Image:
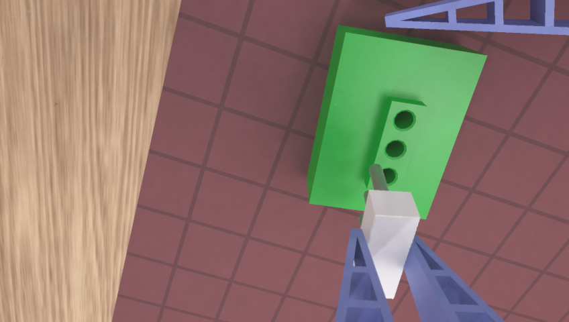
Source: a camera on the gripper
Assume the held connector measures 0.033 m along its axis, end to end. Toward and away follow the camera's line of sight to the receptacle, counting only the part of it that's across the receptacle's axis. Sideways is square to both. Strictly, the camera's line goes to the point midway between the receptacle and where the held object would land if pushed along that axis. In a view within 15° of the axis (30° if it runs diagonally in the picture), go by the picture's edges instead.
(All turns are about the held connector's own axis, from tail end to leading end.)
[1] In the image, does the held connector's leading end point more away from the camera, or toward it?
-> Away
